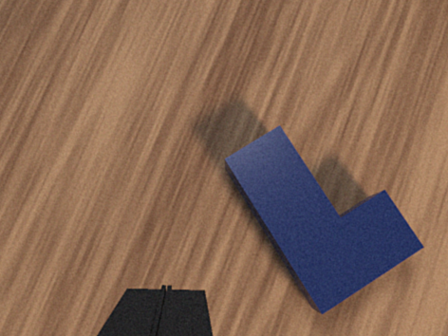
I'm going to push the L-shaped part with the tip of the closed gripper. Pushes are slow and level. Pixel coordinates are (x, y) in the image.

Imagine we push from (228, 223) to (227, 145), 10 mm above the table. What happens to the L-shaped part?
It slides, and turns clockwise by about 10° (seen from above).
